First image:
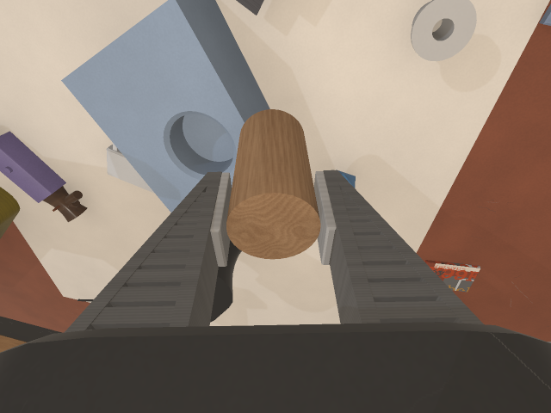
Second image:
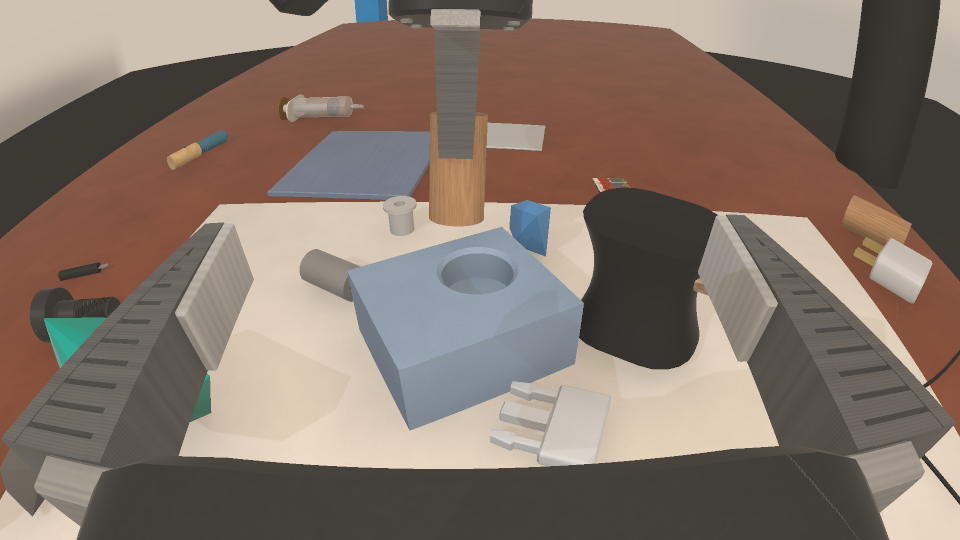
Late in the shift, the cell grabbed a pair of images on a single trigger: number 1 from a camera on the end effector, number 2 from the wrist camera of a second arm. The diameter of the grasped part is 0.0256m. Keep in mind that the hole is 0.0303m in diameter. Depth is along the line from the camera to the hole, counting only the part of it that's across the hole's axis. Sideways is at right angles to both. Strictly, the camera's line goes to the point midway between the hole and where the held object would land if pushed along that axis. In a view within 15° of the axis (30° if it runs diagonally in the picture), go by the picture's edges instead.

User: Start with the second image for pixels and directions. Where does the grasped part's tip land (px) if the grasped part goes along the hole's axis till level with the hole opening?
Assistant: [456, 227]

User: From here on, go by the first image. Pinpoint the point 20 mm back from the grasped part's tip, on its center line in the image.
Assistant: [272, 169]

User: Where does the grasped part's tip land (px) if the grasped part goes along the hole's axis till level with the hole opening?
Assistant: [274, 134]

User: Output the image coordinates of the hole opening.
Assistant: [199, 148]

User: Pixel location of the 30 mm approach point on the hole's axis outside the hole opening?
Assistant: [167, 186]

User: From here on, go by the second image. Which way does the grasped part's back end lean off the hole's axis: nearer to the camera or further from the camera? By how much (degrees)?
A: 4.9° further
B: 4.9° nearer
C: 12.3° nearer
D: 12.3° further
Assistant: D

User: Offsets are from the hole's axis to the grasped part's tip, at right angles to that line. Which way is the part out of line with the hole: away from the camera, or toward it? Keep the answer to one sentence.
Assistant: It is out of line away from the camera.

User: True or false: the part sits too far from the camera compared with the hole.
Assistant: True

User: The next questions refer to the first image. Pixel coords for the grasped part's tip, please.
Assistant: [272, 140]

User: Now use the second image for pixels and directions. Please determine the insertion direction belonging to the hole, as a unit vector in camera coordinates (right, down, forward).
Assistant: [0.02, 0.81, 0.59]

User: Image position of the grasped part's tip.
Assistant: [456, 217]

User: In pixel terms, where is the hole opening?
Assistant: [477, 269]

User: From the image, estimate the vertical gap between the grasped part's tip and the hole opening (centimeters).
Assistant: 0.54

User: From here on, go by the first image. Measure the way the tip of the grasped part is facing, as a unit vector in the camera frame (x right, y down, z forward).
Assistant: [-0.02, -0.66, 0.75]

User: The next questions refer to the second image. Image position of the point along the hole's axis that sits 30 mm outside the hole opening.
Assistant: [476, 205]

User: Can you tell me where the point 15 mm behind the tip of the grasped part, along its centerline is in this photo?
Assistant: [457, 186]

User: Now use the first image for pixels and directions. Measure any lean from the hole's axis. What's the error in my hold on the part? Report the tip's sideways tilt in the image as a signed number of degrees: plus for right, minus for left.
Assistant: -11.8°

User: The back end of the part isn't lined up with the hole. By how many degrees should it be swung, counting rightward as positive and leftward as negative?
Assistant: -11.8°
